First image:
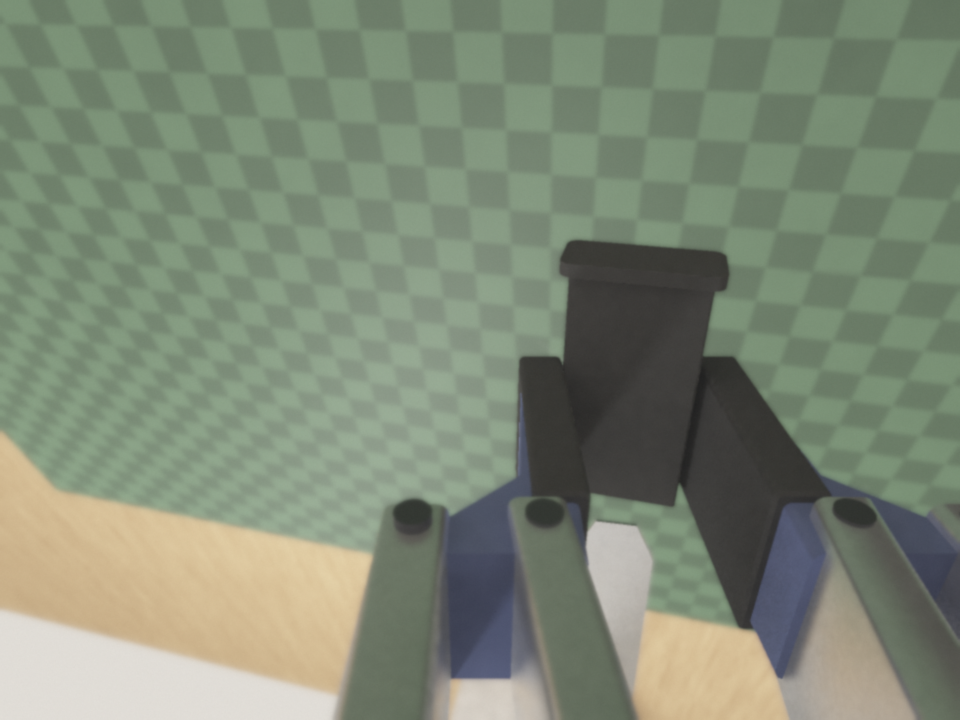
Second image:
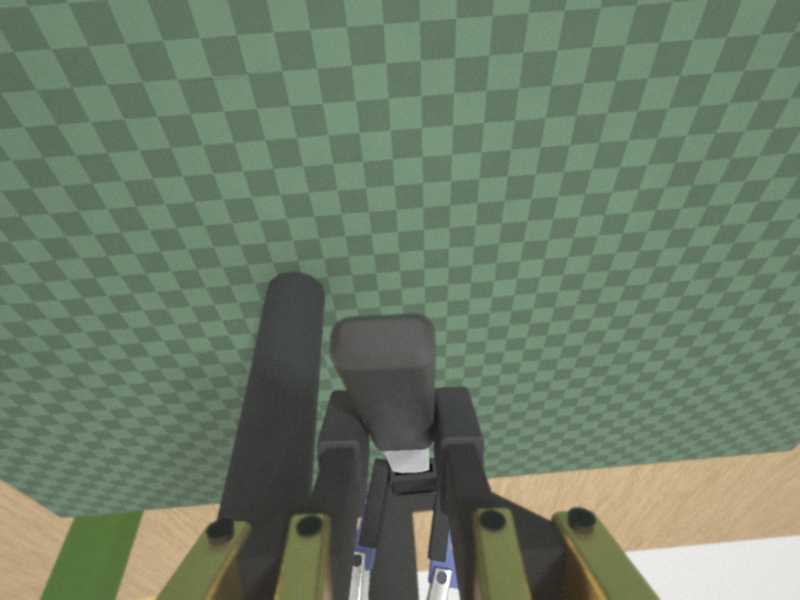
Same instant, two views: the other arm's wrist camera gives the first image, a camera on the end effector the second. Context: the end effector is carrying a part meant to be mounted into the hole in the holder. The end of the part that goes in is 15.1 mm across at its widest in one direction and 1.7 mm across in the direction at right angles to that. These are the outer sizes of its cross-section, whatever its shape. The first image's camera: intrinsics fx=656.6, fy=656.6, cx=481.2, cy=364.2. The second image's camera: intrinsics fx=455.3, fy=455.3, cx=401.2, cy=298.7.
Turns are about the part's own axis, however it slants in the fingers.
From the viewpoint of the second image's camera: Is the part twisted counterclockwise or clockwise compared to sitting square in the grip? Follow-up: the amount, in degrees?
0.0°
